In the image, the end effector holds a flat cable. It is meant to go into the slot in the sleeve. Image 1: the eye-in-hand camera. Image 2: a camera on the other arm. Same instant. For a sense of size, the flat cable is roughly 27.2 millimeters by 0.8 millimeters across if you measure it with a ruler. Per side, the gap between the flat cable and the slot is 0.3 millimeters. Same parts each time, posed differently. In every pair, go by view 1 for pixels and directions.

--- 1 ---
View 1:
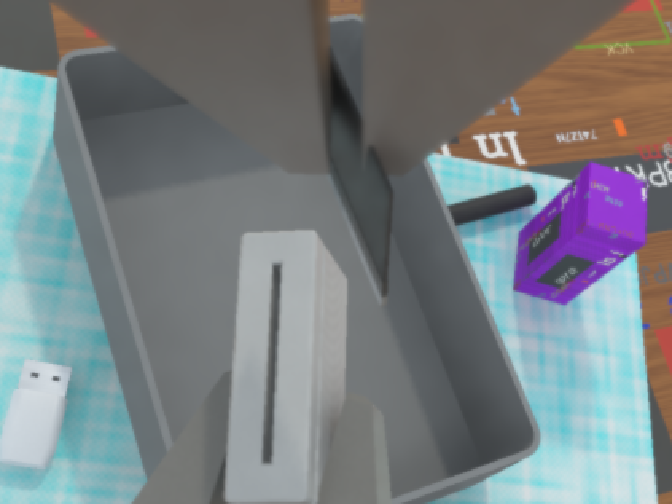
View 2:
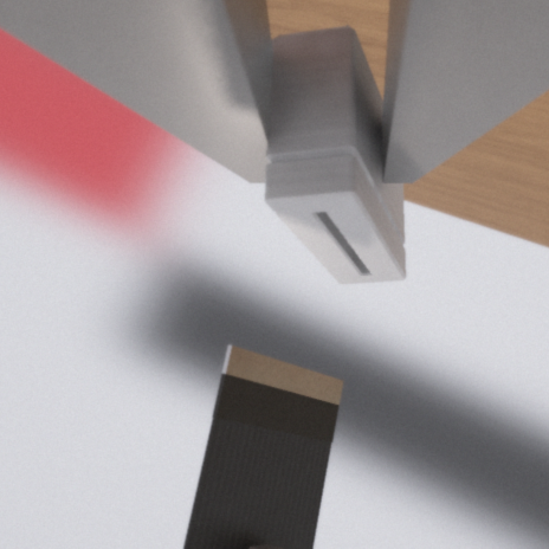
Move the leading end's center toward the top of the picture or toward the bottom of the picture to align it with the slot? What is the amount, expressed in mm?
Down, 16 mm

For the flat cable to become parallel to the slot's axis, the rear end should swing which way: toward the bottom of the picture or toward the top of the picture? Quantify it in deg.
Down, 1°

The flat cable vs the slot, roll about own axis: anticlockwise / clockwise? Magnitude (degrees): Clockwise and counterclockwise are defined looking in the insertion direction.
Anticlockwise, 22°

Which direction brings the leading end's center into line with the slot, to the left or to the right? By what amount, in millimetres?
Left, 13 mm
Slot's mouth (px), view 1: (271, 359)
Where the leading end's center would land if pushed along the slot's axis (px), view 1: (363, 244)
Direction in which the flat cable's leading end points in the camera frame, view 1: [-0.03, 0.40, 0.92]

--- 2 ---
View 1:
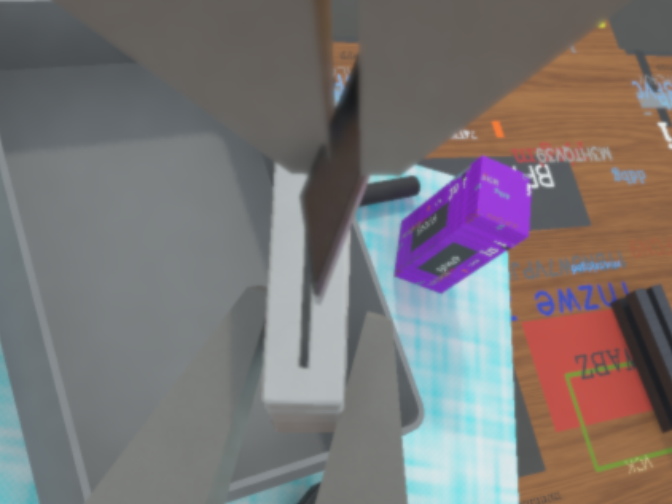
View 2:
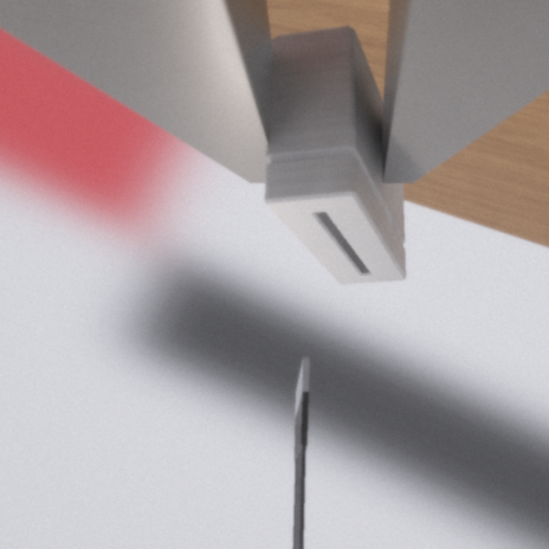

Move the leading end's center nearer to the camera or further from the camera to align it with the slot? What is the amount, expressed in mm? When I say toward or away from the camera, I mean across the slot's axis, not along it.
Nearer, 2 mm

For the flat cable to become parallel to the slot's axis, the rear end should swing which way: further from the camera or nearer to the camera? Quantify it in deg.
Further, 1°

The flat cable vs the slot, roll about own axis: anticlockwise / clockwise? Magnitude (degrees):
Clockwise, 19°

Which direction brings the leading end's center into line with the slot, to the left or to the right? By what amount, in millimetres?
Left, 7 mm
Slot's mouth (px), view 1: (307, 272)
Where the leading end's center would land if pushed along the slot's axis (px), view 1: (355, 252)
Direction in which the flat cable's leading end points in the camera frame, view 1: [-0.03, 0.38, 0.92]
